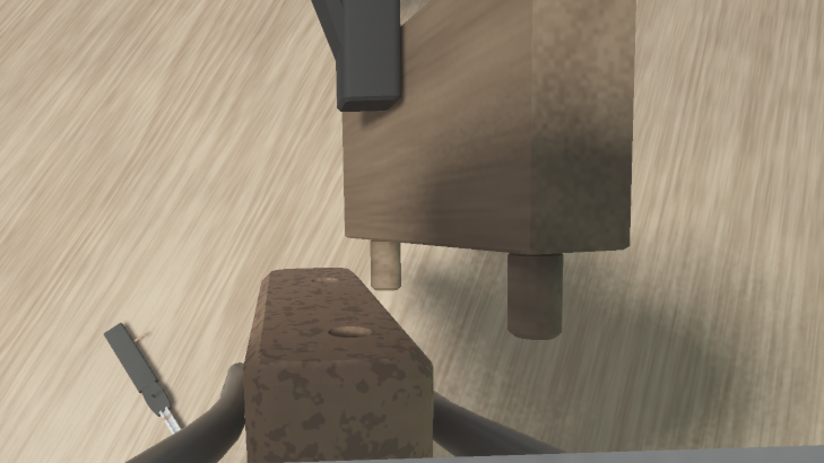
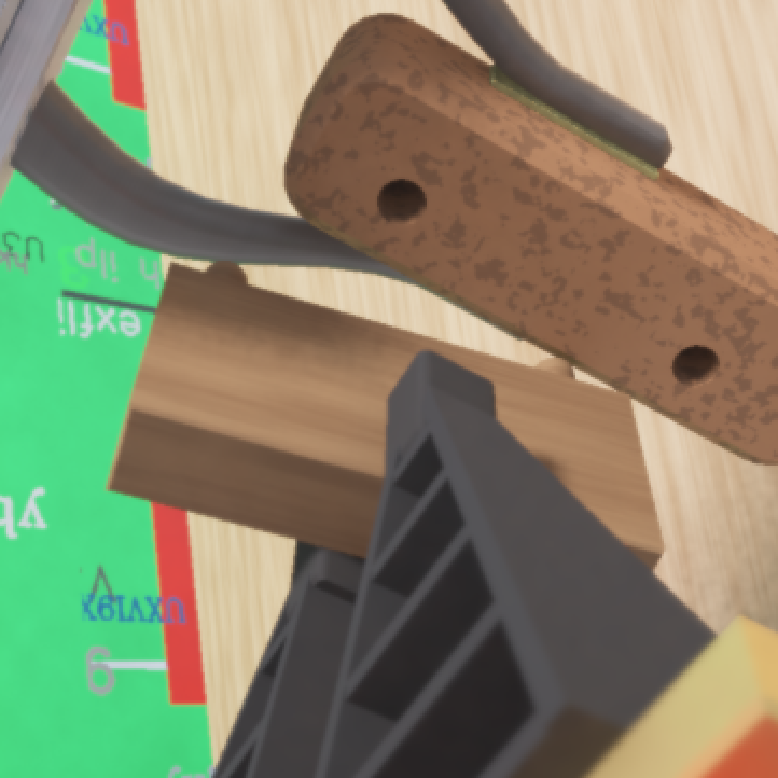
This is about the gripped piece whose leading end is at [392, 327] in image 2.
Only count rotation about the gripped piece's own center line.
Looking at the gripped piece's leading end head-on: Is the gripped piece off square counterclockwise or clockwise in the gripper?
clockwise
